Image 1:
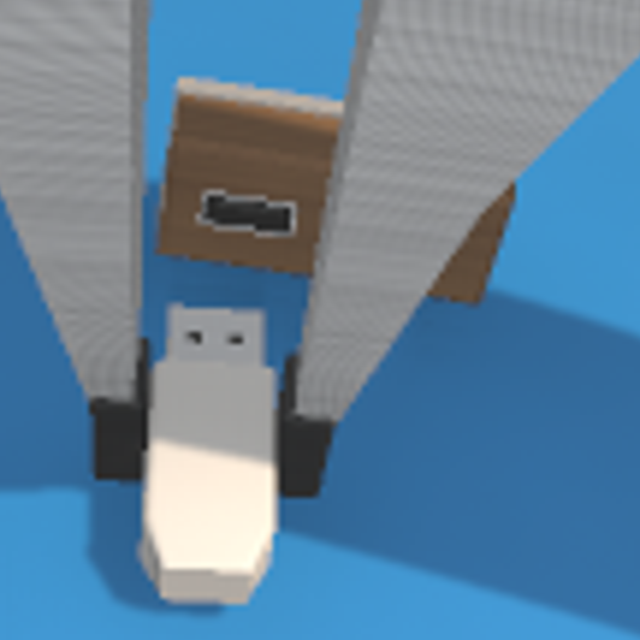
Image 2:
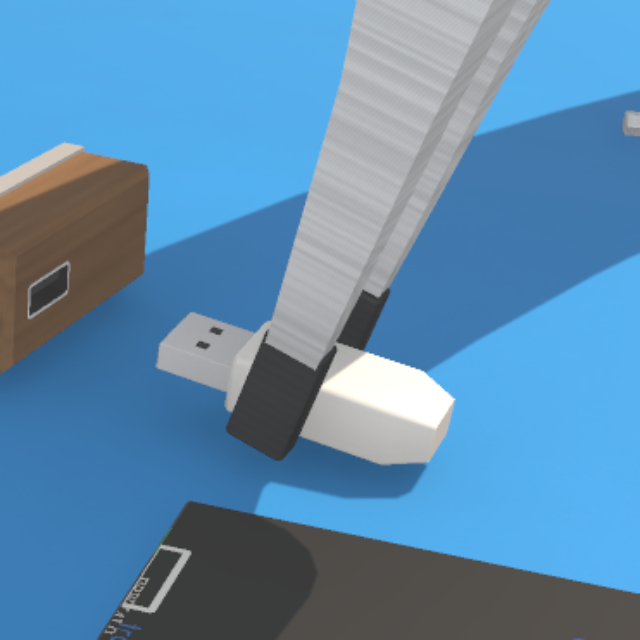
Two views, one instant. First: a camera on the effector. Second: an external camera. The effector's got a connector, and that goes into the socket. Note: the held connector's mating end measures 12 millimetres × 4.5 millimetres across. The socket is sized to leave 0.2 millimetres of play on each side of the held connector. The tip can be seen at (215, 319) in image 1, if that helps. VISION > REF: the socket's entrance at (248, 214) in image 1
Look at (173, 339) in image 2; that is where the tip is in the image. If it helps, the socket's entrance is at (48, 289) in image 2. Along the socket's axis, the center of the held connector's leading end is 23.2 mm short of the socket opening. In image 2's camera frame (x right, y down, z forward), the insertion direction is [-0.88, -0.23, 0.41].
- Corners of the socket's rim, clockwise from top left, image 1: (206, 194), (294, 207), (288, 234), (202, 221)
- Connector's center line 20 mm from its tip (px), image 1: (210, 434)
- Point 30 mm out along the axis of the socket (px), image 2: (222, 332)
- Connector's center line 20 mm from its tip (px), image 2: (295, 381)
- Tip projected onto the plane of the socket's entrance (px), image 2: (39, 305)
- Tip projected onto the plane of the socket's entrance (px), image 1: (225, 221)

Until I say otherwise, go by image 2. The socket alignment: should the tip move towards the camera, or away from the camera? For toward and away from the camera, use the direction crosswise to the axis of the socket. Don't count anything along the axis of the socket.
Away

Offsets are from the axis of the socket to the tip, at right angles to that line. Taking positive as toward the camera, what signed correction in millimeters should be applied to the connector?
-1.9 mm

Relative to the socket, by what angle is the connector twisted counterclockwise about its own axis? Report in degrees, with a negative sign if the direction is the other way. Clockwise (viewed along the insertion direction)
+4

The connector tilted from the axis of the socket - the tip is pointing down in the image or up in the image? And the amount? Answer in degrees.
5 deg up

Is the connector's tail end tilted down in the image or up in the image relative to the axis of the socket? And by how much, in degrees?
5 deg down

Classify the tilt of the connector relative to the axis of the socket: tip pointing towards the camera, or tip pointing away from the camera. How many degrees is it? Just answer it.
5 deg towards

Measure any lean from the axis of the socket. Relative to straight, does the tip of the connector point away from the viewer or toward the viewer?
toward

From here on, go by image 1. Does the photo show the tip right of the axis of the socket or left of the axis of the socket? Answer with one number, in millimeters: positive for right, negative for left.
-3.0

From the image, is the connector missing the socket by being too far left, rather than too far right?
Yes

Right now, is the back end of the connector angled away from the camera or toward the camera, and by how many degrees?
Away from the camera, 7 degrees

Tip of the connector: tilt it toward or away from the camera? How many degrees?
Away, 7°
